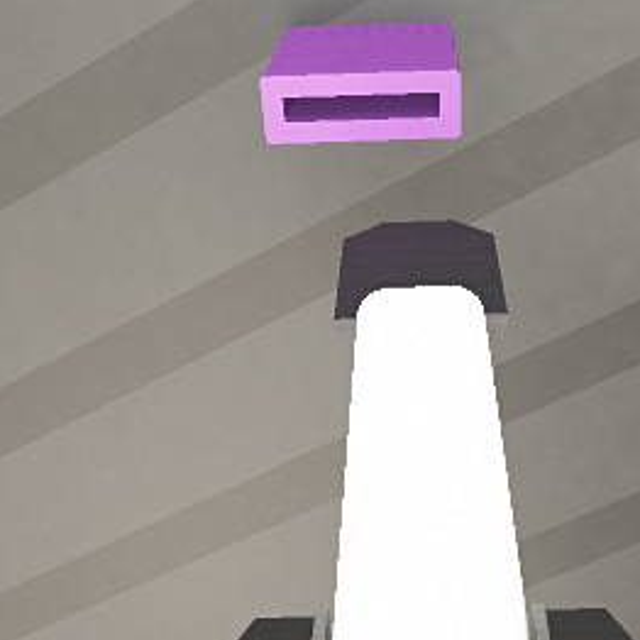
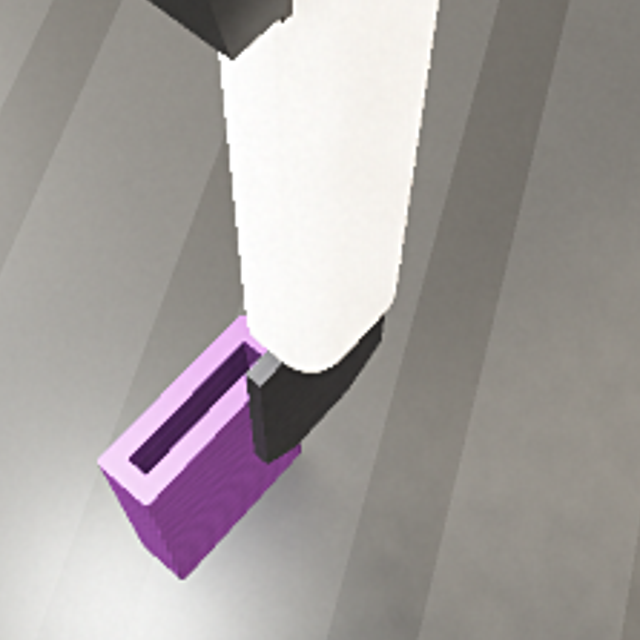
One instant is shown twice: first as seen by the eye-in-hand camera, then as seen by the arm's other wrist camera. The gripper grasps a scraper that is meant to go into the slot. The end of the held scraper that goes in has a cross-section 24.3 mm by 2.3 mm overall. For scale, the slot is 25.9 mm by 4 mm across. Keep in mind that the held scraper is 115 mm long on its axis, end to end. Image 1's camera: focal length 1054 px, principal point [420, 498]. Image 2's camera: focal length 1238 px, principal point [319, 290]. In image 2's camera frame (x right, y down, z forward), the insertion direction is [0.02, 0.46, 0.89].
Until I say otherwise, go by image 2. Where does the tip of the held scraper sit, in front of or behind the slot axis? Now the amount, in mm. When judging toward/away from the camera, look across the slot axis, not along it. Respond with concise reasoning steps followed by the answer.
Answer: Image 2: tip at [318, 416], slot at [196, 406]
Image 1: tip at [418, 224], slot at [361, 107]
Let g be the gap along the axis, d the offset away from image 2's camera, and s the offset to the right in image 2
s ≈ 17.7 mm
In image 2 it looks -6.6 mm out along the axis: 0.39 g + 0.91 d - 0.11 s = -6.6
In image 1 it looks 16.5 mm out along the axis: 0.23 g - 0.88 d + 0.41 s = 16.5
Solving: g = 7.8 mm, d = -8.5 mm
Answer: 8.5 mm in front

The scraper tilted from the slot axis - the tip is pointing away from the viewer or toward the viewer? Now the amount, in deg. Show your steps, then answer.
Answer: Tip at [318, 416]
50 mm back along its center line: [322, 257]
If it were straight, that would be at [307, 248]
The difference has a component of 11.3 px toward the viewer
At about 8.01 px/mm, that's 11.3 / 8.01 = 1.4 mm
Its tail end leans asin(1.4 / 50) = 2° that way, so its tip points away from the viewer
Answer: 2 degrees away

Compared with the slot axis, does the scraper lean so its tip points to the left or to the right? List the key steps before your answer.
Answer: Tip at [318, 416]
50 mm back along its center line: [322, 257]
If it were straight, that would be at [307, 248]
The difference has a component of 12.7 px to the right
At about 9.11 px/mm, that's 12.7 / 9.11 = 1.4 mm
Its tail end leans asin(1.4 / 50) = 2° that way, so its tip points to the left
Answer: left
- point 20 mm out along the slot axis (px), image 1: [356, 140]
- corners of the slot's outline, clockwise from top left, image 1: [282, 97], [439, 92], [440, 117], [284, 122]
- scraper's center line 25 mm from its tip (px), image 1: [420, 287]
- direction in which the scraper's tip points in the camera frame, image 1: [-0.01, -0.59, 0.81]
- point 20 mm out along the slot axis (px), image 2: [180, 352]
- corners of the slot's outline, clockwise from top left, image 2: [243, 340], [262, 355], [146, 476], [127, 459]
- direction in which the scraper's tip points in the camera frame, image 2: [-0.01, 0.44, 0.90]
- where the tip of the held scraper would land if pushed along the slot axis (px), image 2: [320, 435]
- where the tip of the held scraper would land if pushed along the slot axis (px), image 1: [417, 209]
